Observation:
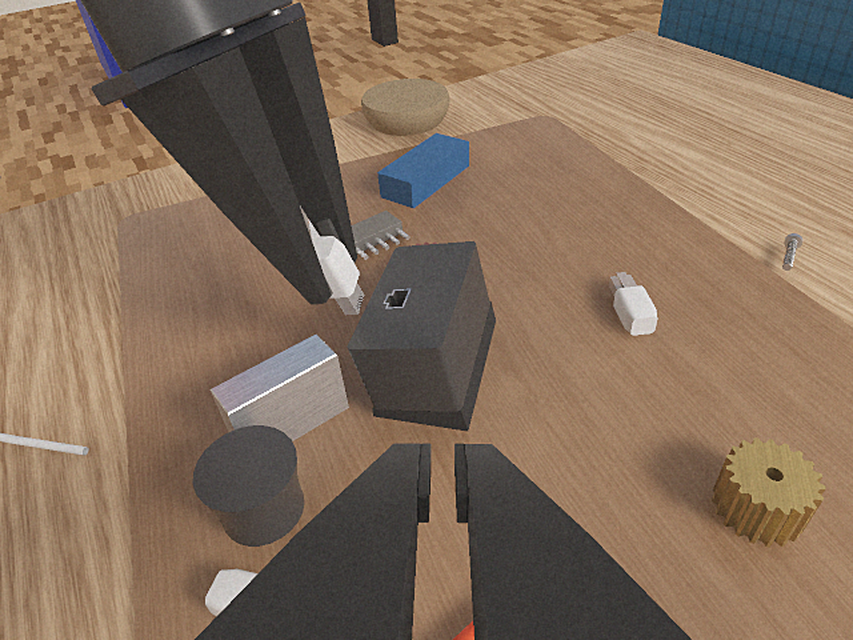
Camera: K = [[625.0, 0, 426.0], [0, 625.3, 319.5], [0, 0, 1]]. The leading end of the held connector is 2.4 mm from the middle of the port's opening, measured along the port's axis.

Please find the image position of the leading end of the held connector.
(355, 305)

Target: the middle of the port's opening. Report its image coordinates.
(398, 298)

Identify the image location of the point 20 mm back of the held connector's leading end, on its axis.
(338, 277)

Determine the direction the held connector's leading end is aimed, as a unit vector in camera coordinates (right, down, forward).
[0.29, 0.59, 0.75]

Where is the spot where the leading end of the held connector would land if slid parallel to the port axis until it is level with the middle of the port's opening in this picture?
(356, 309)

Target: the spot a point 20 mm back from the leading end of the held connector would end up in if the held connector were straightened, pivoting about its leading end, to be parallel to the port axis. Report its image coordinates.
(340, 270)

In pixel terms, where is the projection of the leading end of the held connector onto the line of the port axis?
(397, 294)

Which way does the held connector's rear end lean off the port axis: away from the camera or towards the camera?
towards

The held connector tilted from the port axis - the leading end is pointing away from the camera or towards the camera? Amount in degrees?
12 degrees away

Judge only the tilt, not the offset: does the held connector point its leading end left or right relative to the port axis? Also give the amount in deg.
6 degrees right

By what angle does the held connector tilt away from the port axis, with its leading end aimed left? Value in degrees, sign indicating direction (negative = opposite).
-6
